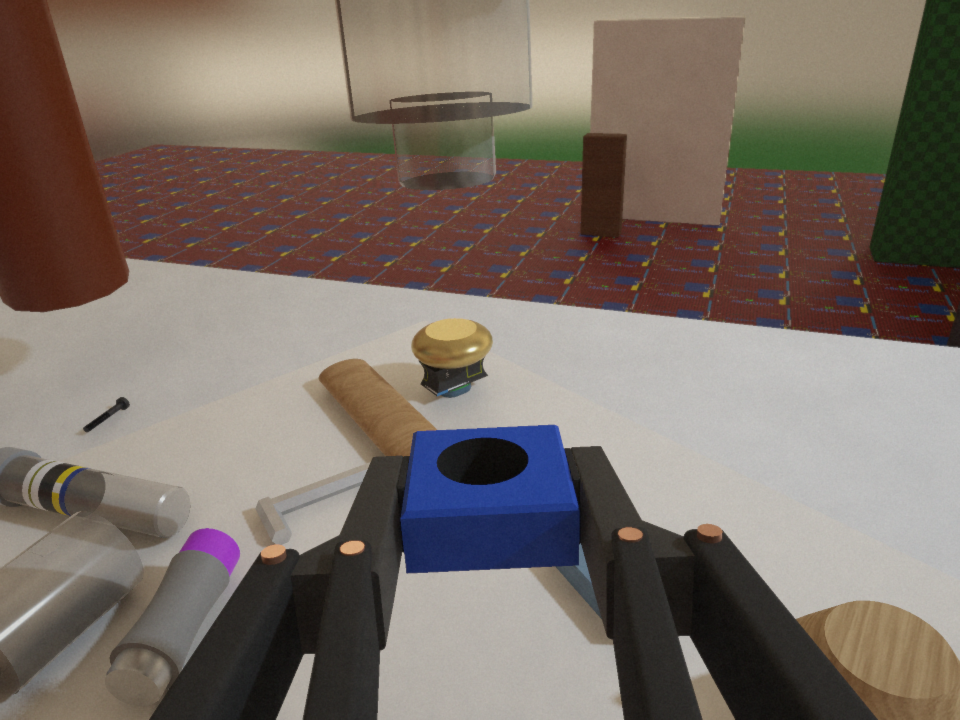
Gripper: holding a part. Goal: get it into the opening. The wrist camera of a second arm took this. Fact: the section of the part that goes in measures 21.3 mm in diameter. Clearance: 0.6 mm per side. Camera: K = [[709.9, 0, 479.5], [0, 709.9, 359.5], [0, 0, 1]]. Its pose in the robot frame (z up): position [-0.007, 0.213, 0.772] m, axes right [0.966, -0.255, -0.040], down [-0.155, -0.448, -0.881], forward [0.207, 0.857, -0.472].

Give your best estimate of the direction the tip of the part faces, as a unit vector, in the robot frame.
[0.01, -0.07, -1.00]
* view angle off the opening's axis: 59°
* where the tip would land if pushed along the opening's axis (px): (464, 447)
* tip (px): (447, 180)
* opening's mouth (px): (482, 459)

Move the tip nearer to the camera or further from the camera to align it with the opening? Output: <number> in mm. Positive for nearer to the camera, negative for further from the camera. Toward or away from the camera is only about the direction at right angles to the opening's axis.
6.7

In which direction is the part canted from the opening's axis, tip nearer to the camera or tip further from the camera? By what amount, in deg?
further, 2°

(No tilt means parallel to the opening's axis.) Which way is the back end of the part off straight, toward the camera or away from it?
Toward the camera, by 2°.
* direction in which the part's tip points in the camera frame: [0.06, 0.91, 0.42]
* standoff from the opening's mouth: 66.4 mm
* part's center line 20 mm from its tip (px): (439, 82)
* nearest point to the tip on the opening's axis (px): (468, 184)

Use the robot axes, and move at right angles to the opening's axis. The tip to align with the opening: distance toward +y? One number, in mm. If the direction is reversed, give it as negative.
-7.5
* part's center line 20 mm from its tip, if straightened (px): (441, 81)

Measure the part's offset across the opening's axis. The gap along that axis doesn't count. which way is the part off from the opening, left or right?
left

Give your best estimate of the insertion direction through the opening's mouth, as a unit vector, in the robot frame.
[-0.02, -0.10, -1.00]
